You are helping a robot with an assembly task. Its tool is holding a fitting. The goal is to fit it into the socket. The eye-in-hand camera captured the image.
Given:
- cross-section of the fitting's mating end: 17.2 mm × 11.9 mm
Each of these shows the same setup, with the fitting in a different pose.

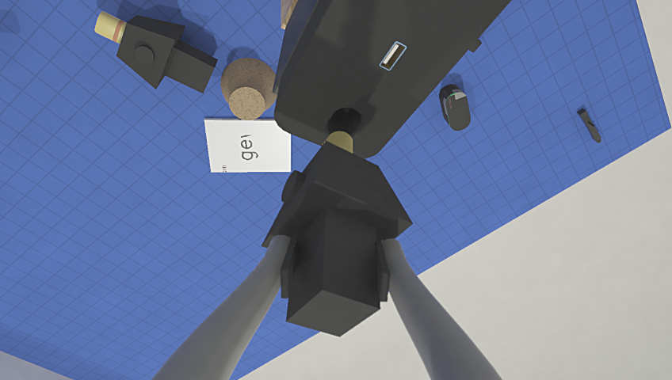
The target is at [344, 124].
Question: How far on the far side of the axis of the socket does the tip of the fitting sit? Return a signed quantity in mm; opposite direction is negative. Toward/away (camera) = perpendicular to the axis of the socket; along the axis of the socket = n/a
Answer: 2
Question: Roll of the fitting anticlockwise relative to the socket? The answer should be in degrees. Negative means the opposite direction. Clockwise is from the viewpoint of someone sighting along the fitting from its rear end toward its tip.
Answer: -4
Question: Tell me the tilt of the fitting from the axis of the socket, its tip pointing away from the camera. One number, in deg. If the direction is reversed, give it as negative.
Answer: 5
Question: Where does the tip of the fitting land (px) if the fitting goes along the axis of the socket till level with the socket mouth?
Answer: [337, 127]

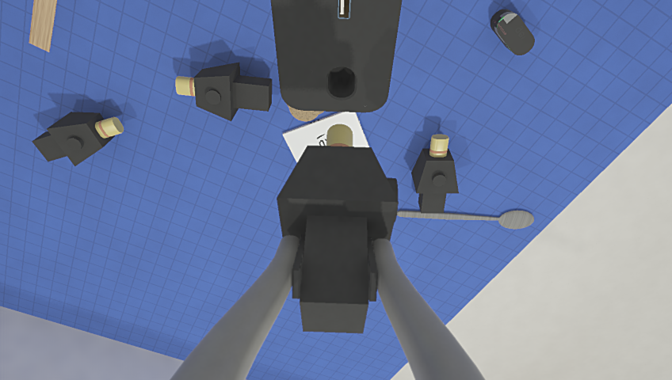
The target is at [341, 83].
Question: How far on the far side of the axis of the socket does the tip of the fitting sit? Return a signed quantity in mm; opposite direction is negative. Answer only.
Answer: 0
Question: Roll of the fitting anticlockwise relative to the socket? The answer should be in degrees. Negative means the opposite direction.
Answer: 0
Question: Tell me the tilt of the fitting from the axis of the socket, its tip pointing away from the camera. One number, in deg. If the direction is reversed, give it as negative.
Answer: 0
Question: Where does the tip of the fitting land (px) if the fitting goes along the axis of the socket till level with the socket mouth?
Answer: [341, 83]

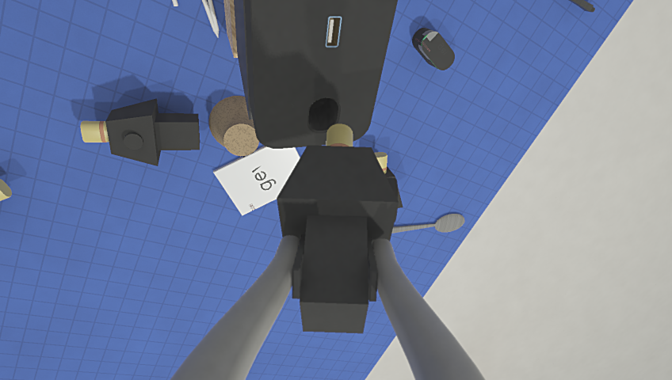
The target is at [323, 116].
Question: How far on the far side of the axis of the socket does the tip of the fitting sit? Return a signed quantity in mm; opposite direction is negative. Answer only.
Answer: 2
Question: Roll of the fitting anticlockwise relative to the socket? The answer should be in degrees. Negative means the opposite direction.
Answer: 6
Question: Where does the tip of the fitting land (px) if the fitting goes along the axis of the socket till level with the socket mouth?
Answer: [331, 117]

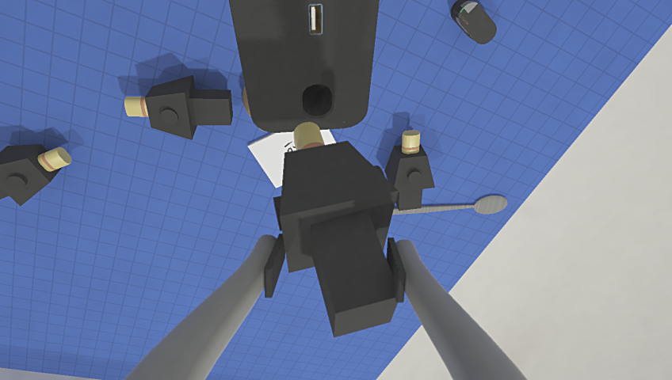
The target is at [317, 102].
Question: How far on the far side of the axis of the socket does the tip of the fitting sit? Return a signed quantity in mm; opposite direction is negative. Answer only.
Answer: 1
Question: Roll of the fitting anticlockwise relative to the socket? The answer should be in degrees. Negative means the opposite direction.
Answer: 0
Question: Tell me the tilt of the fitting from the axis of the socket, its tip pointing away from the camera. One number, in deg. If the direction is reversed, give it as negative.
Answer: -2
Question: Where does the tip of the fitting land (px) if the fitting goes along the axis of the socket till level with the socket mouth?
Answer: [303, 104]

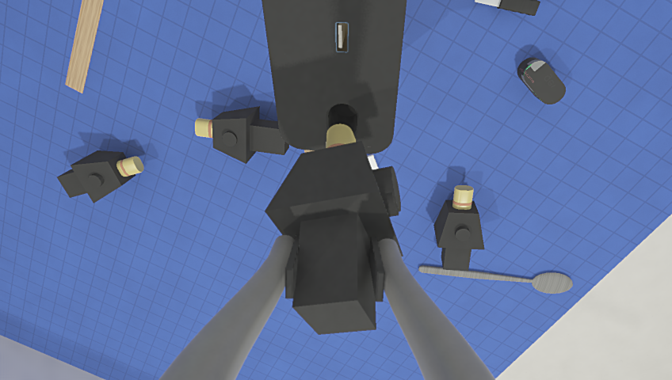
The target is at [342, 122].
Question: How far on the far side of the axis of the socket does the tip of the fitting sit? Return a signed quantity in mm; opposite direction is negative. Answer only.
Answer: -2
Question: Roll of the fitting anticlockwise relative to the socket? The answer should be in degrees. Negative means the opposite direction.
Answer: 16
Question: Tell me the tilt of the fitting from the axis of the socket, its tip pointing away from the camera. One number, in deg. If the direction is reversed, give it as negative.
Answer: -6
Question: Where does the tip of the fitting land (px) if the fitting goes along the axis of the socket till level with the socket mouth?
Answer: [345, 119]

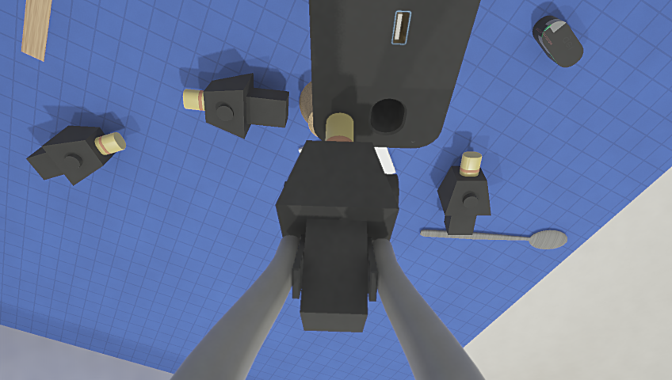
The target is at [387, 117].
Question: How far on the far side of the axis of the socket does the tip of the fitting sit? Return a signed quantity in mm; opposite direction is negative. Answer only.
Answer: 3
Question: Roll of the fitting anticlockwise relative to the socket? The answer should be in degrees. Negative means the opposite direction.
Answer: 0
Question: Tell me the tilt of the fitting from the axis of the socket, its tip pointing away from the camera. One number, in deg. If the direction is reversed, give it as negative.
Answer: -7
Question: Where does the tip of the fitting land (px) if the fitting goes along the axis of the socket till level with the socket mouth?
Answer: [339, 123]
